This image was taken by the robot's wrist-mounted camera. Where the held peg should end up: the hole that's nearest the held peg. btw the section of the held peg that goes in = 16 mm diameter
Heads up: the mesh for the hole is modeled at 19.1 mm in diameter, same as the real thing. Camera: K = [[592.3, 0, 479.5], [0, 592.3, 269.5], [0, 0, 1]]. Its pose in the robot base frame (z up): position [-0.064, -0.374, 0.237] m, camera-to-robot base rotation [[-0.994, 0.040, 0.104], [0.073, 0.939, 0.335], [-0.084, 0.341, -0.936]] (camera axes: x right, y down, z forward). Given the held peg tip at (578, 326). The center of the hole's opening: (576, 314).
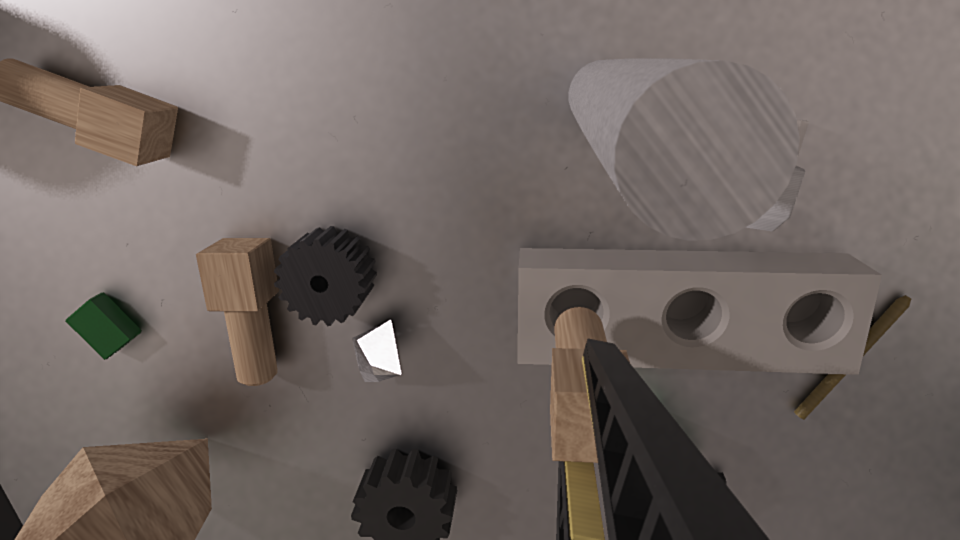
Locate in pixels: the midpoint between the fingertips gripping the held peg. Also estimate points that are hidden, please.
(585, 396)

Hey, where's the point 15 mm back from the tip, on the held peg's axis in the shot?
(581, 347)

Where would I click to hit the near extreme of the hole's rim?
(572, 290)

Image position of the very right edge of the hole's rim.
(603, 310)

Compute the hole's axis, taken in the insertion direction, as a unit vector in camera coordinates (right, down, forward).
[0.08, -0.34, 0.94]

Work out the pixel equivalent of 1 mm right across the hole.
2.9

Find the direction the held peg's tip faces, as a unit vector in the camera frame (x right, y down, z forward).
[0.08, -0.34, 0.94]

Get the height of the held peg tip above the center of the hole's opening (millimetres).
12.2 mm

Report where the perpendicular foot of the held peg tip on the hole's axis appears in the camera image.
(579, 329)

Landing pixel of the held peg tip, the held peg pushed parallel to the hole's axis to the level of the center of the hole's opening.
(575, 311)

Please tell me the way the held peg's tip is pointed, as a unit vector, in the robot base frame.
[0.00, 0.00, -1.00]

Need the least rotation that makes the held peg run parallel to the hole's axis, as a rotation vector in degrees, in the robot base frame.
[0, 0, 0]

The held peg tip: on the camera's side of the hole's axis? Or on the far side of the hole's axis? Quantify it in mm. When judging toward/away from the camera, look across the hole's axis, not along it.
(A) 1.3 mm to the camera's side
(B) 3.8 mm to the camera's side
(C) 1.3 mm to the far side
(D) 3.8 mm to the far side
A

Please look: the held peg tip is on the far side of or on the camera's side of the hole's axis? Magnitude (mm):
camera's side, 1.3 mm

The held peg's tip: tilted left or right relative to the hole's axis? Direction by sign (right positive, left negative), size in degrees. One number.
0

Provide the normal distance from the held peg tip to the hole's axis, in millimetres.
1.3 mm
